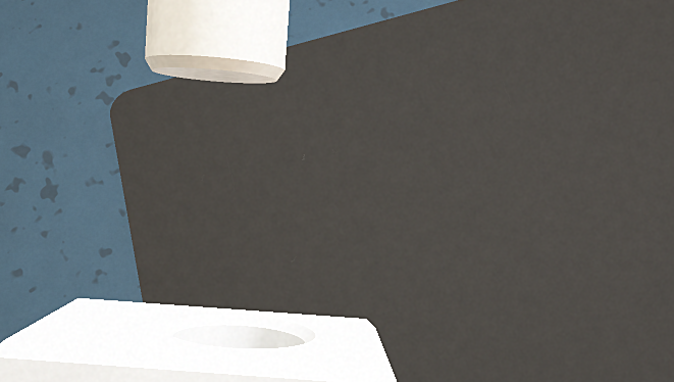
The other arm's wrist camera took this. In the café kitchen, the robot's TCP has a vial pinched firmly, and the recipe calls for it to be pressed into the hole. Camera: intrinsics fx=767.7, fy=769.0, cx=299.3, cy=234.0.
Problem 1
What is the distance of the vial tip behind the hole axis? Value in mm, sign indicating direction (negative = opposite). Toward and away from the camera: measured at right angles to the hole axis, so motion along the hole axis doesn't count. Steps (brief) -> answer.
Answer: Tip at [214, 75], hole at [239, 330]
Gap along the axis ≈ 25.3 mm
Pushed straight in, it lands at [199, 337]
Its miss has a component of 9.1 px toward the viewer
Scale that way ≈ 2.21 px/mm
Offset = 9.1 / 2.21 = 4.1 mm
Answer: -4.1
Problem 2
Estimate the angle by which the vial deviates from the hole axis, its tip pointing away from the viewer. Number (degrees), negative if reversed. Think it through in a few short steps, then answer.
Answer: If it were straight, the vial would be seen about 96° from end-on
It's seen about 95° from end-on
Its back end leans 96 - 95 = 1° toward the viewer, so its tip points away from the viewer
Answer: +1
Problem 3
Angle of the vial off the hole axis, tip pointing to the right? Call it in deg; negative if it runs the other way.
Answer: 0
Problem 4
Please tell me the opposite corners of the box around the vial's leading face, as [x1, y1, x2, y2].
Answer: [151, 67, 276, 83]
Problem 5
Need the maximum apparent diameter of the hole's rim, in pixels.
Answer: 133 px
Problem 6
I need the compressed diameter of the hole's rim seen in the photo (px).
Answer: 29 px
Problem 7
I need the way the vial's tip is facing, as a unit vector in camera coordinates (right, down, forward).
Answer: [-0.07, 0.99, 0.10]
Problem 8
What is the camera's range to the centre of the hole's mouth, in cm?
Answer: 8.1 cm
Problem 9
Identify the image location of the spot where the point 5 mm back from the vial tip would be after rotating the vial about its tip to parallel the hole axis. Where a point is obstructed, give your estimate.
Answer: [218, 22]
